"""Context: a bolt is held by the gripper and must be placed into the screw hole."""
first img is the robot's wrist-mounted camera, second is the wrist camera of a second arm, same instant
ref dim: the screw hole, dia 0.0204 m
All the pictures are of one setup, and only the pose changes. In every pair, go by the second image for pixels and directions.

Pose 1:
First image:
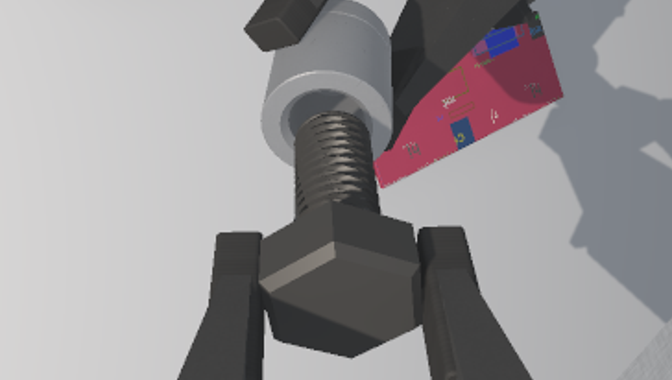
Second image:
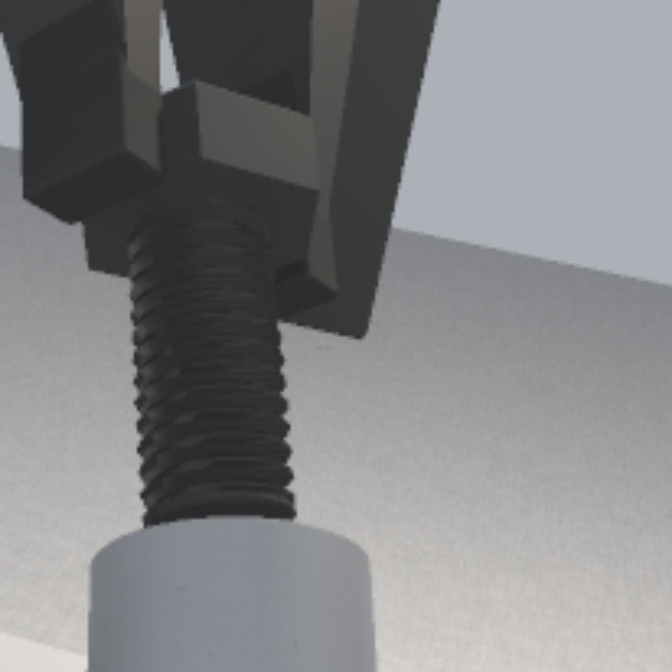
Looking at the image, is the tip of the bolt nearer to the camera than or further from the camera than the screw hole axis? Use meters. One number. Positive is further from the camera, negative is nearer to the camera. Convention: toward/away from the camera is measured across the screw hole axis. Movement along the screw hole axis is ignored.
-0.0015
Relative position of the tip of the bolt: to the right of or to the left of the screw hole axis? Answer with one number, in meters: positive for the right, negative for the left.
-0.0011
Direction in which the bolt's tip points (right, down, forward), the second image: [0.06, 0.94, -0.33]

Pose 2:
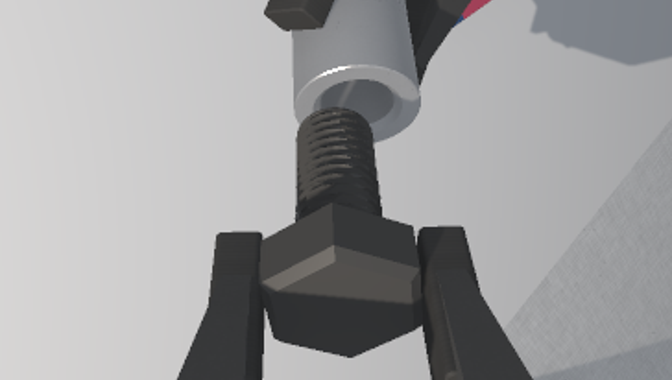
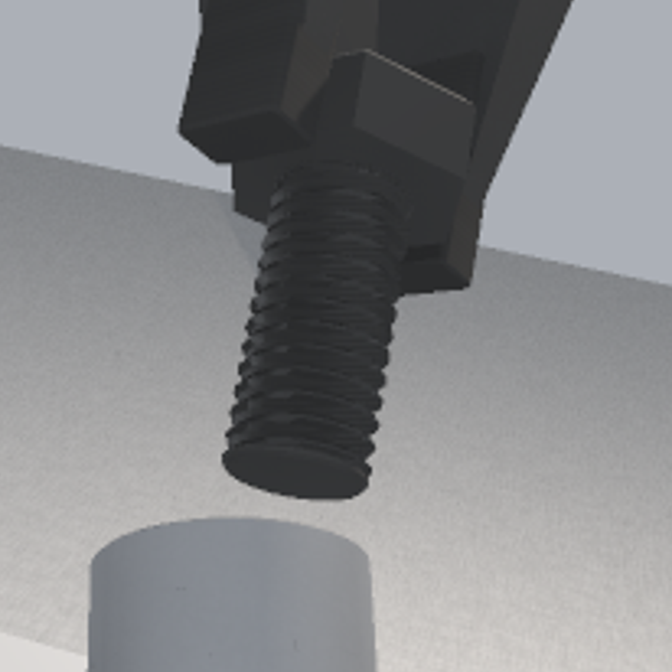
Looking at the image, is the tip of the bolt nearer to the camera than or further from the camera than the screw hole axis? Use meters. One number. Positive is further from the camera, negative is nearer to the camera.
+0.0027
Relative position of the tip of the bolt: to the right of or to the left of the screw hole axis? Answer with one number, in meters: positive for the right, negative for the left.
+0.0085
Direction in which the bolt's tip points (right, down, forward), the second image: [-0.19, 0.94, -0.28]
